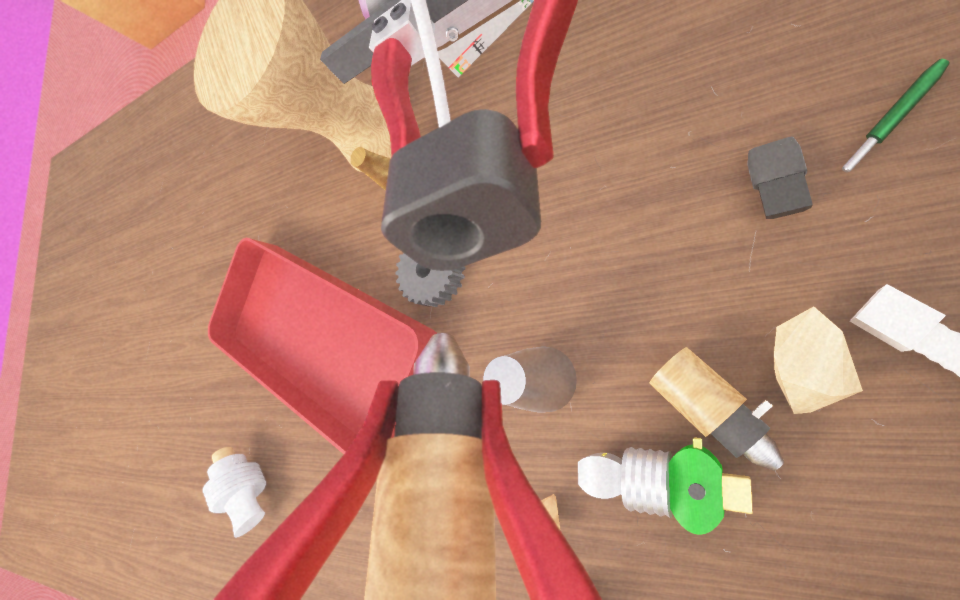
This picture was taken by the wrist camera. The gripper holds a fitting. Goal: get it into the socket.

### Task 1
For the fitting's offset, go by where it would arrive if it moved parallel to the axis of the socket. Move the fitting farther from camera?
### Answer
No

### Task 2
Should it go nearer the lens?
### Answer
Yes

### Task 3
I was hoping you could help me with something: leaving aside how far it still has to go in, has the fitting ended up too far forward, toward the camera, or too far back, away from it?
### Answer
back
